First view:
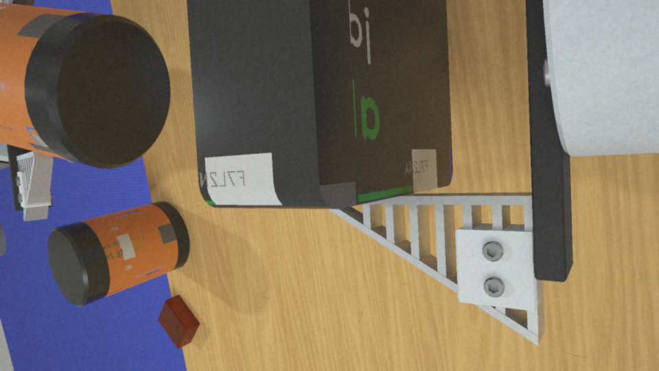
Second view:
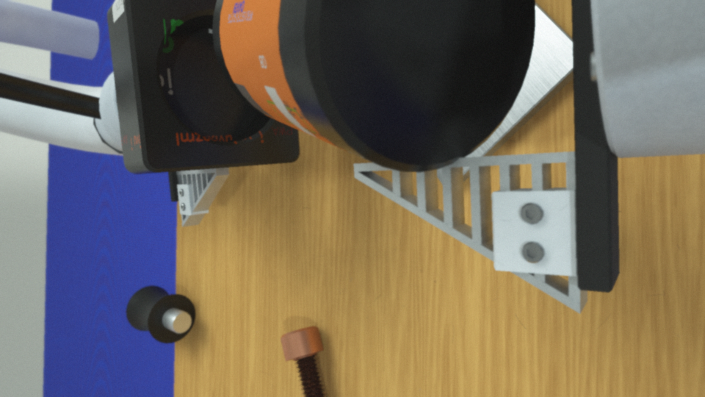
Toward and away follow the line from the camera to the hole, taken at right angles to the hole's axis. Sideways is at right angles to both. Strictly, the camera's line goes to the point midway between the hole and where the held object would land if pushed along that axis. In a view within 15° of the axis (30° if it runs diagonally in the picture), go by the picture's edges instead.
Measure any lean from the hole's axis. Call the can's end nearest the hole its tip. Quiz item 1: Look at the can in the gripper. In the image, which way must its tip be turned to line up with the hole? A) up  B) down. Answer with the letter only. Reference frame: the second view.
B
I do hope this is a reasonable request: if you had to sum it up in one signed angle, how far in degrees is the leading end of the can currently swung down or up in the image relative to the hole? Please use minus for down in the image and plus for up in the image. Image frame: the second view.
+8°
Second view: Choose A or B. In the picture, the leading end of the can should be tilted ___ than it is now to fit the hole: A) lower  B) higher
A
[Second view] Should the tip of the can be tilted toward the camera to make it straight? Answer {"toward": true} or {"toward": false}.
{"toward": true}
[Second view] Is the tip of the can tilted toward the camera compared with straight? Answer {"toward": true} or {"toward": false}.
{"toward": false}
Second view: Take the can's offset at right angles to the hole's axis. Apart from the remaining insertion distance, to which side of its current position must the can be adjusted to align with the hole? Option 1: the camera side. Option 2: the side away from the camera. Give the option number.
2
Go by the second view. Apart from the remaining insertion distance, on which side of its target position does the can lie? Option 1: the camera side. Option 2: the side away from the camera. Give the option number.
1
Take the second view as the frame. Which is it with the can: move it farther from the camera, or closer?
Move it farther from the camera, 6.7 mm.
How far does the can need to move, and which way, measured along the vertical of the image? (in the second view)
3.4 mm toward the bottom
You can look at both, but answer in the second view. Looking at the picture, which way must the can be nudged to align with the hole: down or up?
Down
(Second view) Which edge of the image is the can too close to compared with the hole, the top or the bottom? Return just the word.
top
